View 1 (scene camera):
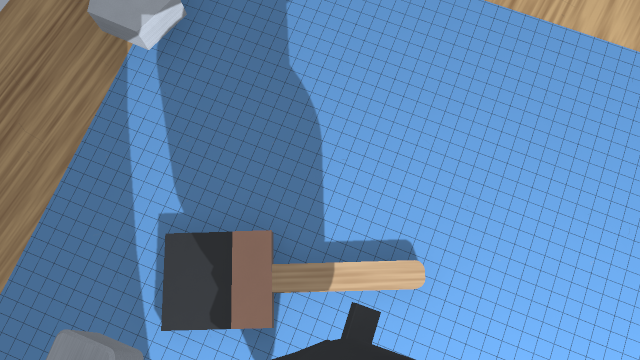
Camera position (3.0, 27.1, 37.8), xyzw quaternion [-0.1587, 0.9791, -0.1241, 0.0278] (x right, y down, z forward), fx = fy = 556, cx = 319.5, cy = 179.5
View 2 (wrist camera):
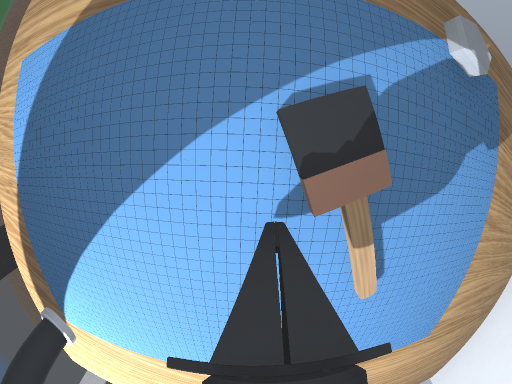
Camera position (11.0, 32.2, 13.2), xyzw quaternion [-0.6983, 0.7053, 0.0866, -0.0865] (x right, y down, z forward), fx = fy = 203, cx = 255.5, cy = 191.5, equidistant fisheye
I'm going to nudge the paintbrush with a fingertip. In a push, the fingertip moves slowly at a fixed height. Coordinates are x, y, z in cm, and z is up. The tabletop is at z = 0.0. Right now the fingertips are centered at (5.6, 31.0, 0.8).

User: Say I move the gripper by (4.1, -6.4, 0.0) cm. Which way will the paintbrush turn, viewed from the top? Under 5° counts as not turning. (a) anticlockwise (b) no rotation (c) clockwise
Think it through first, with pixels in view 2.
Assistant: The push goes from (274, 225) to (367, 165).
In view 2, it goes mostly right.
The center of mass is at (350, 188).
The push's line passes above the center of mass.
Pushing right, above the center of mass, turns it clockwise.
Answer: c
